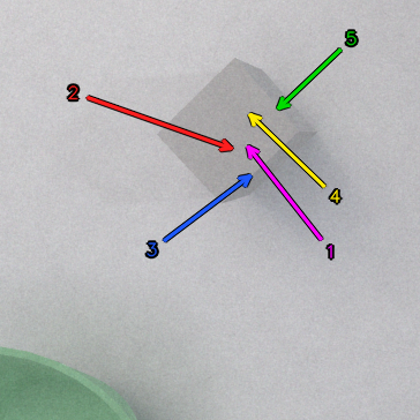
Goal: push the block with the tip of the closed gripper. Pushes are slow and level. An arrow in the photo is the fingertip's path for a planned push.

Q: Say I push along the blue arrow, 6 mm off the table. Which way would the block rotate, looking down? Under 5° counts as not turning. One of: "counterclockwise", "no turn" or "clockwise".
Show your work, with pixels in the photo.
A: The push goes from (164, 240) to (249, 176).
In the photo, it goes mostly right.
The center of mass is at (243, 133). Projected to the push's height, it's at (252, 133).
The push's line passes below the center of mass.
Pushing right, below the center of mass, turns it counterclockwise.
Answer: counterclockwise
